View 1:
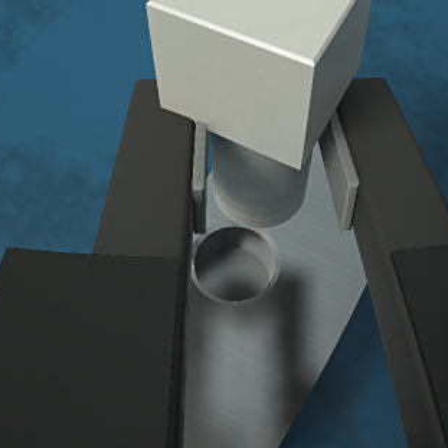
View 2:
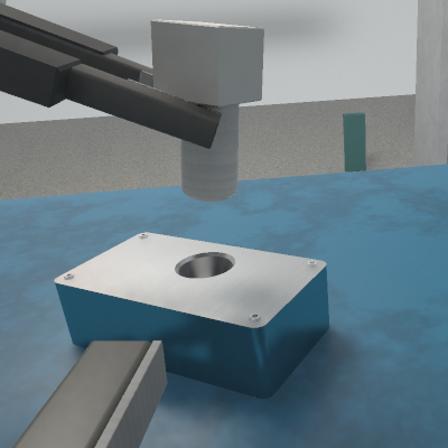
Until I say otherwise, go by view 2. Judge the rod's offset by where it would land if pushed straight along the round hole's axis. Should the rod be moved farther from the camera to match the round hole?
Yes
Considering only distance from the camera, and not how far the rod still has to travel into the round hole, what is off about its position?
It is too close to the camera
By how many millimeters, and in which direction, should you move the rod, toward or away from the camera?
6.0 mm away from the camera
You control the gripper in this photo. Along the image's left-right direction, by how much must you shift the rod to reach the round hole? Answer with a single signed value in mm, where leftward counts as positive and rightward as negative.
+6.0 mm
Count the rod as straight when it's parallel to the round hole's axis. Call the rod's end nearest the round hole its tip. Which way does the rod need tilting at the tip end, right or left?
Right
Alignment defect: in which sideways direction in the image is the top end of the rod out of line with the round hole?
Right
